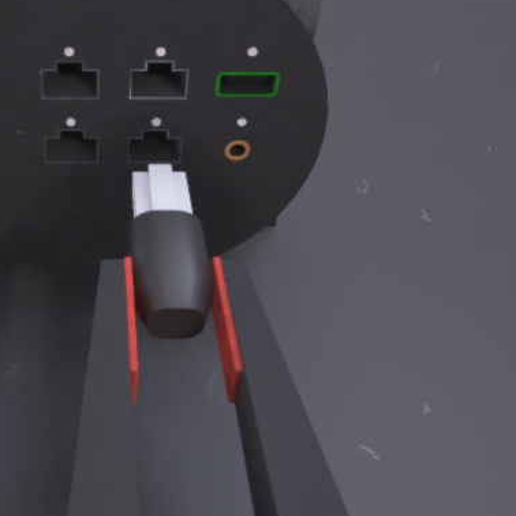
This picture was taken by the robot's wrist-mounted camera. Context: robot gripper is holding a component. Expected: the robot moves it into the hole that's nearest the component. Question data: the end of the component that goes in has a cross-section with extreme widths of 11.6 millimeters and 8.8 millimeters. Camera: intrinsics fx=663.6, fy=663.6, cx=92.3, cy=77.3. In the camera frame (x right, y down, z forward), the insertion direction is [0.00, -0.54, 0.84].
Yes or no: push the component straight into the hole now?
Yes. It's lined up and straight, so slide it straight in.
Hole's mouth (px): (154, 150)
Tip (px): (158, 182)
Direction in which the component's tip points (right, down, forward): [0.00, -0.54, 0.84]
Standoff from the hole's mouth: 11 mm
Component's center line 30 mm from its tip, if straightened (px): (171, 288)
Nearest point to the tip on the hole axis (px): (158, 181)
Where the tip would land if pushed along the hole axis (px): (154, 150)
